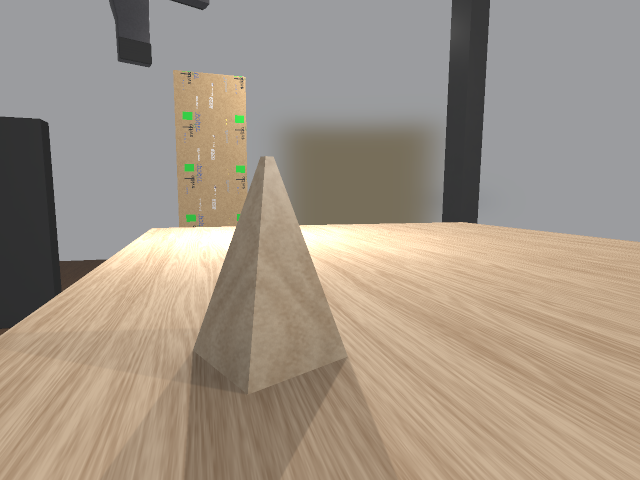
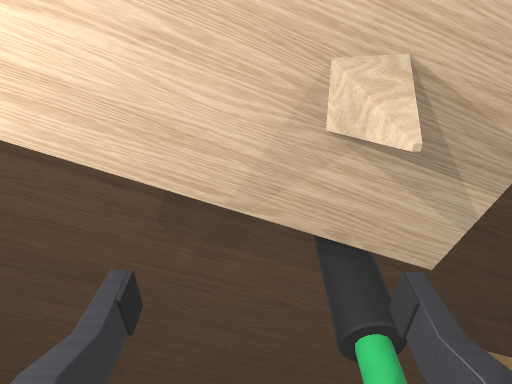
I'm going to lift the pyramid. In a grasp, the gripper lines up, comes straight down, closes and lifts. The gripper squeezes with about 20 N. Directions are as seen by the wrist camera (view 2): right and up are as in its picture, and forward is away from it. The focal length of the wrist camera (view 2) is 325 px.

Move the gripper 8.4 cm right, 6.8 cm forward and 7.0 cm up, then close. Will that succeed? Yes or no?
Yes

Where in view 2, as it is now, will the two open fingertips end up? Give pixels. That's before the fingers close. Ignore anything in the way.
(314, 141) and (483, 143)

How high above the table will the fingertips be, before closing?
8.4 cm

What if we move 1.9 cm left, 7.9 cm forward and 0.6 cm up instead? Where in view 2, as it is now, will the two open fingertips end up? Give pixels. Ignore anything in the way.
(153, 242) and (313, 243)

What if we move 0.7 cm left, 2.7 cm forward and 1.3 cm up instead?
(145, 244) and (356, 246)
